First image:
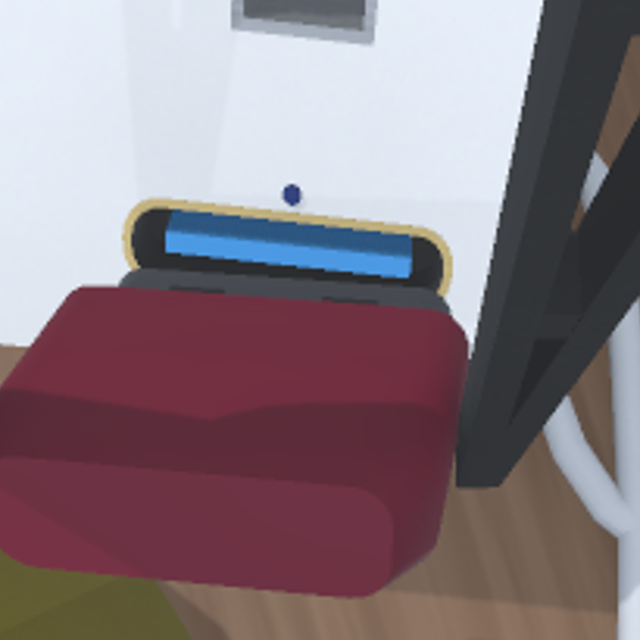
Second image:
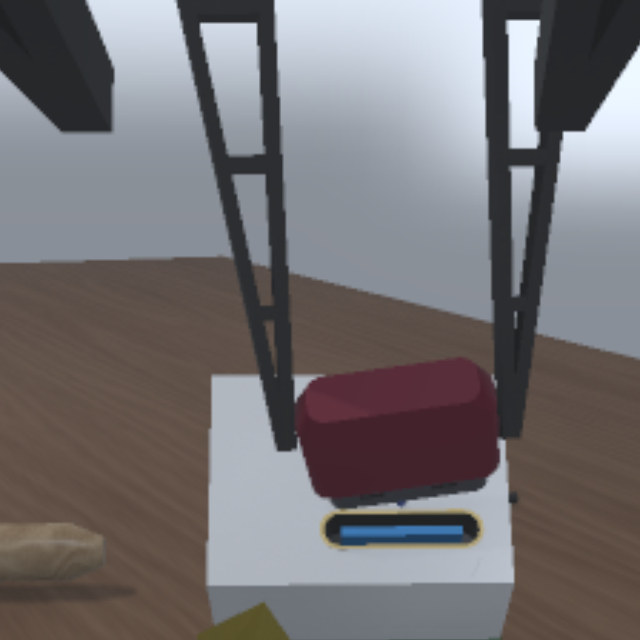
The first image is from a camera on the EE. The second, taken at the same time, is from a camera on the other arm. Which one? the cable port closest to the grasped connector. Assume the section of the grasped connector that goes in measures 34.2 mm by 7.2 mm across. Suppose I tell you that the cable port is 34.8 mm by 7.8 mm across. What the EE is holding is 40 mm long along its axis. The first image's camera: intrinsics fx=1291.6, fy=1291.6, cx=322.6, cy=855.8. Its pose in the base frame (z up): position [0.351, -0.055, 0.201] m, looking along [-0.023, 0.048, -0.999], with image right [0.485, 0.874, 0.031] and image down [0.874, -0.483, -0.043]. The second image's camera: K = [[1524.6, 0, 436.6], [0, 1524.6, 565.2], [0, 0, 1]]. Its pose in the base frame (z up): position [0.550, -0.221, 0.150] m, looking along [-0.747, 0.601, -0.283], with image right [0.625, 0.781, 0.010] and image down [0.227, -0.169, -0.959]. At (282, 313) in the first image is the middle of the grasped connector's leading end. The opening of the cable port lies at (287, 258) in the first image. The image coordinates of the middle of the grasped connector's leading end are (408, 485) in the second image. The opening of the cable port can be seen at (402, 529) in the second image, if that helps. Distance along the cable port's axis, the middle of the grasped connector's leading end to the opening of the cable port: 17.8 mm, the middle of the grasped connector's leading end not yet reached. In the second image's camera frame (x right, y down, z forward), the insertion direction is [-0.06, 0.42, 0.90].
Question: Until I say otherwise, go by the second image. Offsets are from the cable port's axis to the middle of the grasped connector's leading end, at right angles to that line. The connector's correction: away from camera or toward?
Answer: Toward the camera.

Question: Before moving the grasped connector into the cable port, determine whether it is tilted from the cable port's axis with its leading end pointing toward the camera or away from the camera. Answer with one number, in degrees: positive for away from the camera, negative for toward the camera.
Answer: 2

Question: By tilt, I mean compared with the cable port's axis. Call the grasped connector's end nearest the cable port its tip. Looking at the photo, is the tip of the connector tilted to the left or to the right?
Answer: To the right.

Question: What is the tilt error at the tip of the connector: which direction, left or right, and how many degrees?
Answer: Right, 7°

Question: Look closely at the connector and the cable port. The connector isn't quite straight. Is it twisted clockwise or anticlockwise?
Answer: anticlockwise

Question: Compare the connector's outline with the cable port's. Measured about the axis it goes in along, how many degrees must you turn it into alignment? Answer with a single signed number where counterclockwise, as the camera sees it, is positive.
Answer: -5 degrees
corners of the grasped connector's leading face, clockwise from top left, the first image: (115, 265), (453, 288), (448, 361), (123, 336)
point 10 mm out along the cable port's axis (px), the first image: (281, 295)
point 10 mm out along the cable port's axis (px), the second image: (404, 508)
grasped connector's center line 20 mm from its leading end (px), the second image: (400, 441)
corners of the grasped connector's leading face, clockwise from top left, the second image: (328, 482), (484, 460), (489, 489), (331, 512)
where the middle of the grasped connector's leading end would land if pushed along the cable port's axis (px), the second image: (404, 523)
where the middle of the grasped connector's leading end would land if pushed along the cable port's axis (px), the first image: (294, 244)

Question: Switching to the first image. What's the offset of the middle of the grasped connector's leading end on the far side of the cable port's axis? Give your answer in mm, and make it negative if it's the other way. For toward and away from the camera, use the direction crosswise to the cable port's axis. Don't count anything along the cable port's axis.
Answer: -1.6

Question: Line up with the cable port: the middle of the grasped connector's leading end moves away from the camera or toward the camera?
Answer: away
